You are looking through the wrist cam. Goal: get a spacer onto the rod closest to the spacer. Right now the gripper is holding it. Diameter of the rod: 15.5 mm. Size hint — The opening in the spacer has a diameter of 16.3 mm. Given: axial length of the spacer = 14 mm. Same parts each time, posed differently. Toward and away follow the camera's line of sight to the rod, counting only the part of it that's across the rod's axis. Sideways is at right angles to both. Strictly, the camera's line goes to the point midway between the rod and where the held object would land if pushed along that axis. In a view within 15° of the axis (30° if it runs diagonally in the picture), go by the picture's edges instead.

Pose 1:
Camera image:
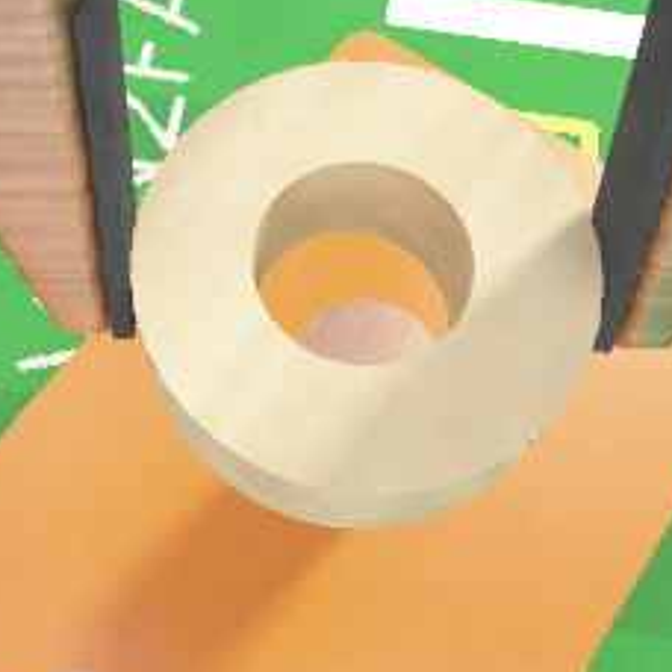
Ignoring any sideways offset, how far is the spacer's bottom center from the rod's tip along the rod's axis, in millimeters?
29.6 mm

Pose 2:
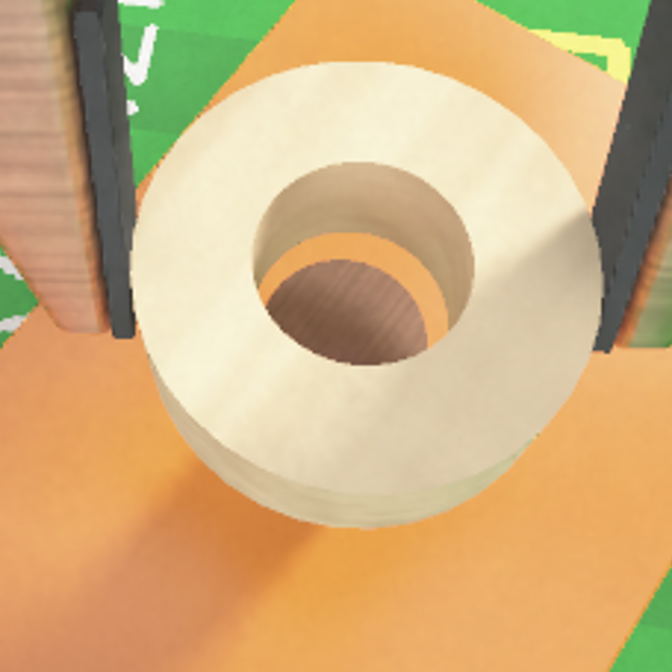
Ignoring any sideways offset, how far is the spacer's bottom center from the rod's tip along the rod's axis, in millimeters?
10.0 mm

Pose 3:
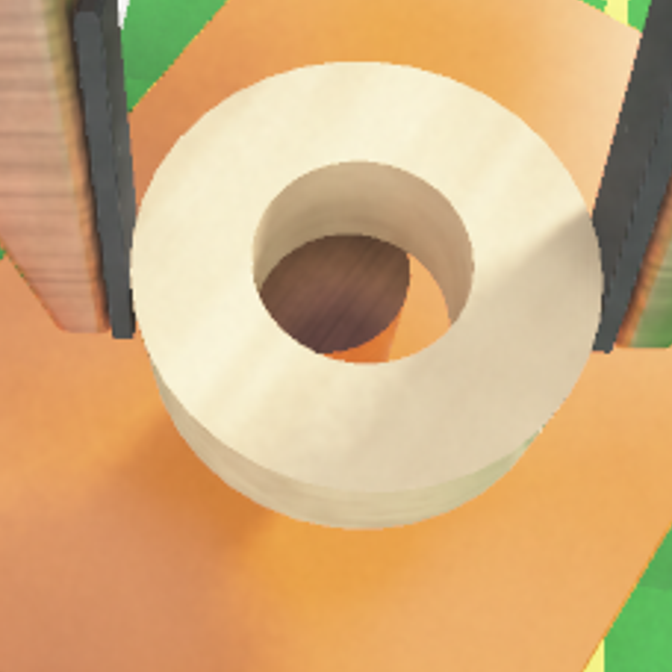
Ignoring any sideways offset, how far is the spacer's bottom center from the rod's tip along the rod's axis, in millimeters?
0.3 mm
